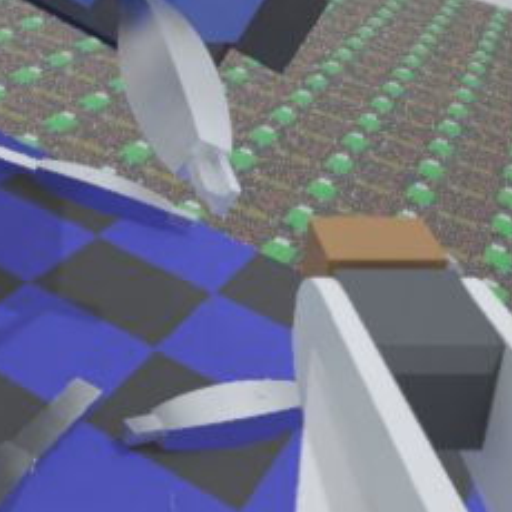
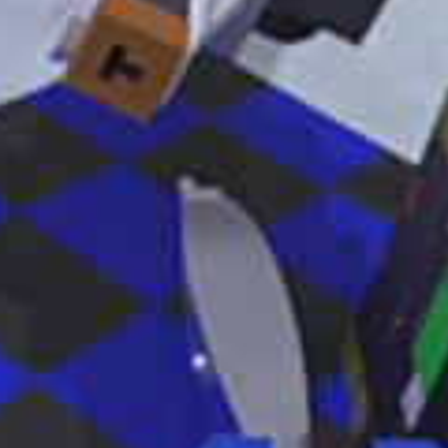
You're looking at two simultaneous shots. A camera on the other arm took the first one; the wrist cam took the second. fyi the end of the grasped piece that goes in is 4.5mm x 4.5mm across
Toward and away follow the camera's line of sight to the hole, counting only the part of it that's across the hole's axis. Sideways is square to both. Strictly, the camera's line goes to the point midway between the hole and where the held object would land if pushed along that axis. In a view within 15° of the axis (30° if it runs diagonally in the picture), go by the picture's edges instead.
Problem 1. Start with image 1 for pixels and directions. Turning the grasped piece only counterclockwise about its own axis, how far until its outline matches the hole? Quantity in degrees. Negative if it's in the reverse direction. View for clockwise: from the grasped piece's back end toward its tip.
-28
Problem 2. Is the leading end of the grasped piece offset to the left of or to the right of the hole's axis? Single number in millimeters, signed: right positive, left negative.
-12
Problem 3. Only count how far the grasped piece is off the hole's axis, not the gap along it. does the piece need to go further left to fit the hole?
no
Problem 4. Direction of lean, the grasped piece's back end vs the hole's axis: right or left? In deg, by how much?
left, 1°
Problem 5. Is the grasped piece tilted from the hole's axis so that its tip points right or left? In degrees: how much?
right, 1°
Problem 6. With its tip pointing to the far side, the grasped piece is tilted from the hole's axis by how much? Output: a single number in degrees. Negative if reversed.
+9
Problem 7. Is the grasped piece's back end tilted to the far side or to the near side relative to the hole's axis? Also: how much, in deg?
near side, 9°
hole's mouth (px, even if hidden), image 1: (356, 261)
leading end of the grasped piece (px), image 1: (216, 199)
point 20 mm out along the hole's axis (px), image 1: (311, 173)
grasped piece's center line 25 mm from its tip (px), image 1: (175, 94)
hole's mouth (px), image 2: (123, 67)
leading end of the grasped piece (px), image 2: (199, 195)
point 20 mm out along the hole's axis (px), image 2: (111, 144)
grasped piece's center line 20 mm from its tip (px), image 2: (223, 279)
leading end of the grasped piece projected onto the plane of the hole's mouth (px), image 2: (201, 123)
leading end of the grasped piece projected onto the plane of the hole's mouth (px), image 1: (243, 280)
